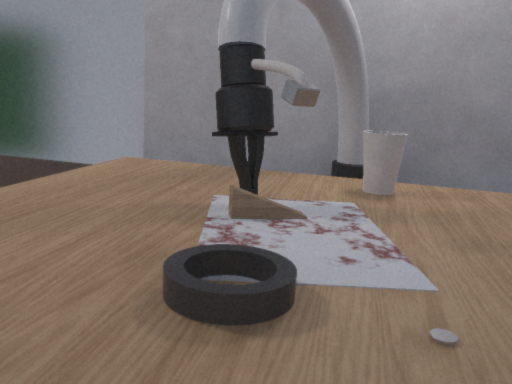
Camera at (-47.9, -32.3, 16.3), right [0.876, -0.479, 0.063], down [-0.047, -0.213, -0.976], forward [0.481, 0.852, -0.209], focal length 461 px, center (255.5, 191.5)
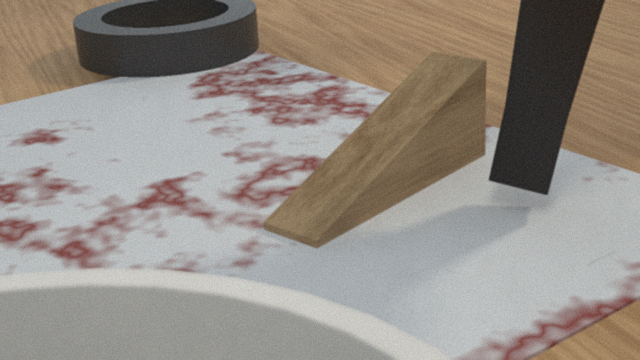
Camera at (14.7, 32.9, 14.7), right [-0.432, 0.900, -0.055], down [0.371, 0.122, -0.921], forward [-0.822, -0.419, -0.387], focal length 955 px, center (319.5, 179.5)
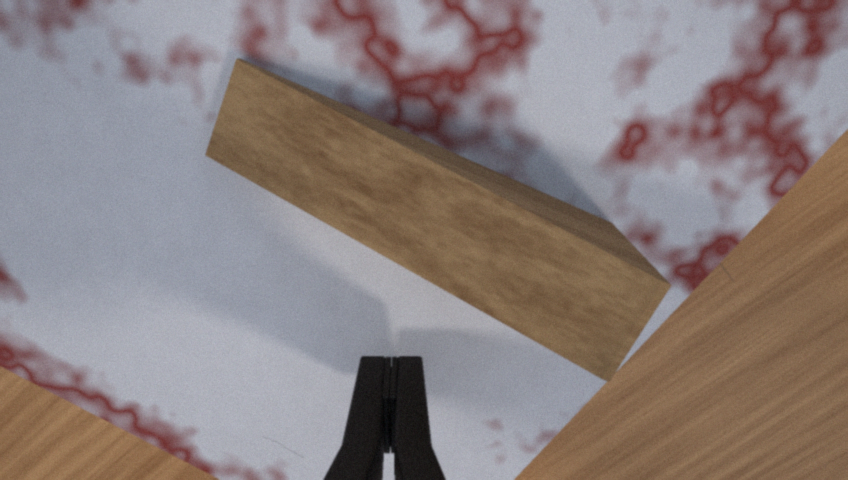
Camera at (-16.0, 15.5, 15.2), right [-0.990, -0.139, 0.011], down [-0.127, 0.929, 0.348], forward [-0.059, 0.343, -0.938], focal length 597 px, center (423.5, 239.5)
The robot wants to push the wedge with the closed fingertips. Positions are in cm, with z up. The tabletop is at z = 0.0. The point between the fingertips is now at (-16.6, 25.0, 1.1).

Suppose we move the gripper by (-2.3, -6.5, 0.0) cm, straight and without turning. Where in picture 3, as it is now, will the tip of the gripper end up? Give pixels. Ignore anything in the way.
(518, 167)

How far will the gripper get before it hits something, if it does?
About 2.7 cm

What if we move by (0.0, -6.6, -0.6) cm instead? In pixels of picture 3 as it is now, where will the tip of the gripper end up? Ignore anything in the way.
(424, 146)
